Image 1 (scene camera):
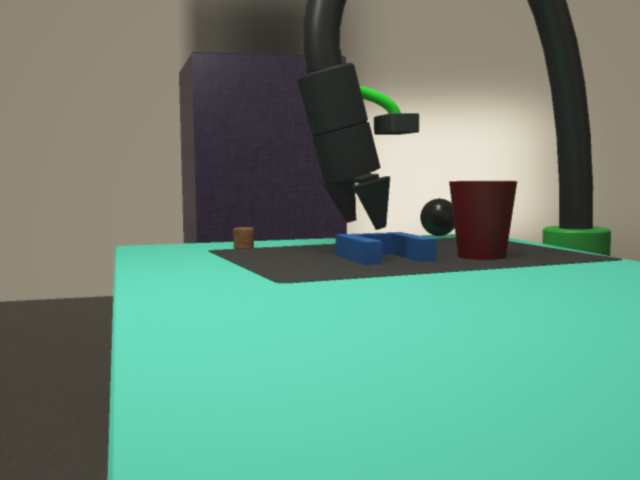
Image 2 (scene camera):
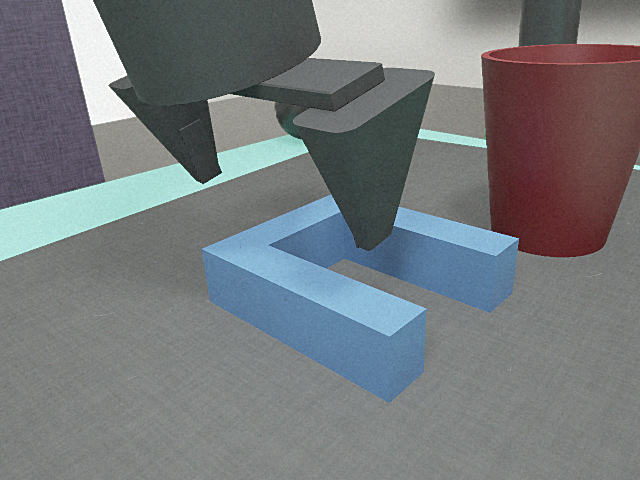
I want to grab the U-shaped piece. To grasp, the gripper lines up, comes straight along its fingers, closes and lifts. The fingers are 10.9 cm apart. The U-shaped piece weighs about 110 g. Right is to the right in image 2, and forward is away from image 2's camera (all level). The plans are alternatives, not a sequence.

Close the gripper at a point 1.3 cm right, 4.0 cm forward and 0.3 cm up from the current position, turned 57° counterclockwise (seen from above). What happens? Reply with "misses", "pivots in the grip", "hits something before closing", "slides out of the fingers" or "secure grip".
misses

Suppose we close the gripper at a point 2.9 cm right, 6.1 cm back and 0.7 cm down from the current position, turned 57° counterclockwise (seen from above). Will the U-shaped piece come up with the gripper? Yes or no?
No

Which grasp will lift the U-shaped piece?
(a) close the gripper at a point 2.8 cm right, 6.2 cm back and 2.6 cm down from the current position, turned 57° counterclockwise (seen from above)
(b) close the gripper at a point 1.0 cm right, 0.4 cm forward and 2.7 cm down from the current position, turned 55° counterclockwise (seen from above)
(a)

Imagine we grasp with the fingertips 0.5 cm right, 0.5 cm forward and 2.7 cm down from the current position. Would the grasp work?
Yes.

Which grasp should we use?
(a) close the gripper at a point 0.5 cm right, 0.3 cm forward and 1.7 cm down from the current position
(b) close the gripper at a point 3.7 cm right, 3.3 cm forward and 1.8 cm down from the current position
(a)

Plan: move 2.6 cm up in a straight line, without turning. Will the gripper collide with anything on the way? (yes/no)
no

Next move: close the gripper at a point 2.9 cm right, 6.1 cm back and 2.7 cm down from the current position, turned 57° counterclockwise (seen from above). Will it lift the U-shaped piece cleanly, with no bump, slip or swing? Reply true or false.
true

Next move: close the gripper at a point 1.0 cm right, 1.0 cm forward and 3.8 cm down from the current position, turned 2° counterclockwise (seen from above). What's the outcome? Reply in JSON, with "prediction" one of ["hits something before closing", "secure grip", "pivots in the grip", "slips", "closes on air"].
{"prediction": "hits something before closing"}

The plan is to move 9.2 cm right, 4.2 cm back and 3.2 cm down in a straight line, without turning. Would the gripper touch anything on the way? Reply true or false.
true
